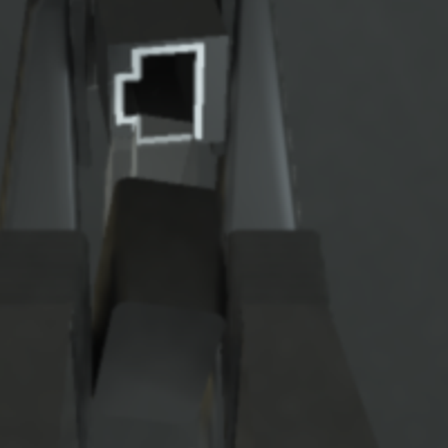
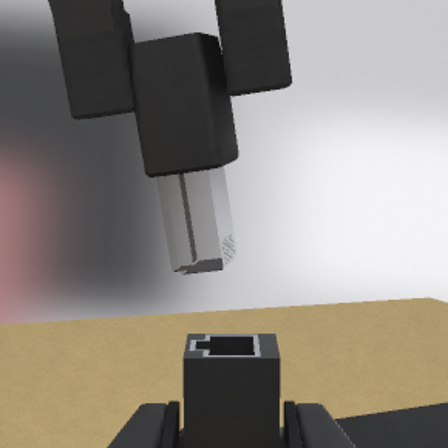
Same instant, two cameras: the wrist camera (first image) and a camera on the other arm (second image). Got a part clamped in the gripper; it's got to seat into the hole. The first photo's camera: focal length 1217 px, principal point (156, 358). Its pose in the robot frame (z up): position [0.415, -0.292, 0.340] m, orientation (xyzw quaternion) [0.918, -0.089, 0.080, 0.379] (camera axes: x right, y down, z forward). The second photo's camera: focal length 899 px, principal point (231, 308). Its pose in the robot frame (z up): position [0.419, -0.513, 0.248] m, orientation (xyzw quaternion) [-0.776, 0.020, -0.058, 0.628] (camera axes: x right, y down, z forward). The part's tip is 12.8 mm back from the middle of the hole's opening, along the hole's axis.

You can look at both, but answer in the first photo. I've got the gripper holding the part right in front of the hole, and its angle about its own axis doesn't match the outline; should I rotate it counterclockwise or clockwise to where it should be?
Rotate it 10.5° counterclockwise.
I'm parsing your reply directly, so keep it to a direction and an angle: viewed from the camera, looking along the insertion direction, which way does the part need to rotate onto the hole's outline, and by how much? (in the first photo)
counterclockwise 10.5°
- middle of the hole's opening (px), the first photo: (167, 95)
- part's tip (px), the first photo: (156, 159)
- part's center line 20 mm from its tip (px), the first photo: (156, 272)
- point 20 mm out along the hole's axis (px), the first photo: (195, 192)
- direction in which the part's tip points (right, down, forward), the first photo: [0.00, -0.71, 0.71]
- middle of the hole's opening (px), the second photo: (231, 345)
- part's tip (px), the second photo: (210, 265)
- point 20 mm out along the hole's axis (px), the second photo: (231, 218)
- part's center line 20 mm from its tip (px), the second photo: (189, 134)
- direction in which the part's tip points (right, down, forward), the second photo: [0.15, 0.96, 0.22]
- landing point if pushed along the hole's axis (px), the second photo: (210, 345)
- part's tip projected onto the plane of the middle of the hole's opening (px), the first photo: (141, 98)
